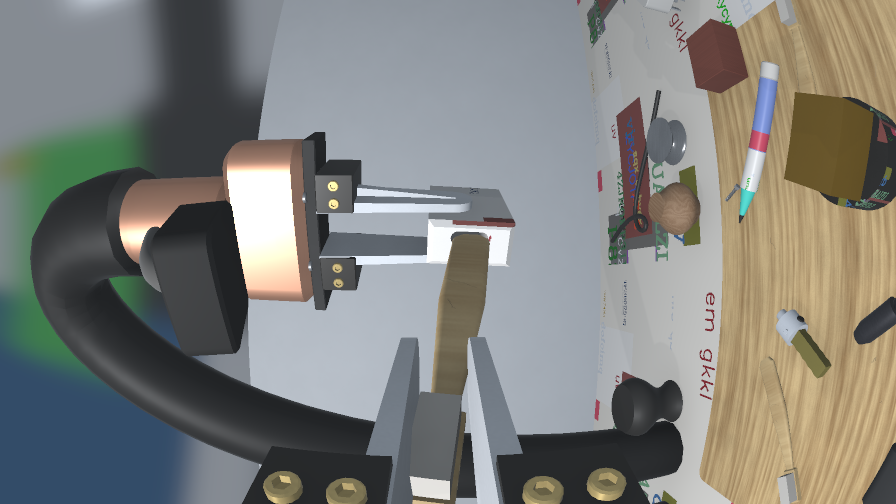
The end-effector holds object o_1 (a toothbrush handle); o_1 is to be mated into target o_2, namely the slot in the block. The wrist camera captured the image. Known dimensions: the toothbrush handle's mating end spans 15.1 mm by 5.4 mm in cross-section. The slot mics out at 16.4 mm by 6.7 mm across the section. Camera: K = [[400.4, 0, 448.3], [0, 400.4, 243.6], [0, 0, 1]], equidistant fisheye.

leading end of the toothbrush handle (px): x=471, y=237
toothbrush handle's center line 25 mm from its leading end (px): x=466, y=271
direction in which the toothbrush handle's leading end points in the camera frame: [0.12, -0.49, 0.86]
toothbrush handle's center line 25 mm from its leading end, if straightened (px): x=477, y=266
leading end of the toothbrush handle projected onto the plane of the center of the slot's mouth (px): x=470, y=231
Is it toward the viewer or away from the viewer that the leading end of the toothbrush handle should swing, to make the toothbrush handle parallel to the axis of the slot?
away
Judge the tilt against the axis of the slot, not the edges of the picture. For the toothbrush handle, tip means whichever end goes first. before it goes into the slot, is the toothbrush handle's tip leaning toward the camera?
yes
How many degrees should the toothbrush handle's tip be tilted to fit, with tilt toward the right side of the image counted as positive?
-9.7°
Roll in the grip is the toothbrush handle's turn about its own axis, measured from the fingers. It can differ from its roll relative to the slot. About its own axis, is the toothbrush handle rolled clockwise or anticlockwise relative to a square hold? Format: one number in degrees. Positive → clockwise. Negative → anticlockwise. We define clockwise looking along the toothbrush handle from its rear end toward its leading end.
-0.3
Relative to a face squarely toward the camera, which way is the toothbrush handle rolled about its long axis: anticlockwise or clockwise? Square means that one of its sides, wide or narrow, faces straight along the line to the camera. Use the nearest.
anticlockwise
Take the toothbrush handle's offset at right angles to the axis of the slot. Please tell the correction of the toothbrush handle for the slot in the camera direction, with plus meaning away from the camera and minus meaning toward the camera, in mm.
+3.4 mm
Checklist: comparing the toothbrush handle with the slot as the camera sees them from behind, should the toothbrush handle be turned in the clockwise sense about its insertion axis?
Yes
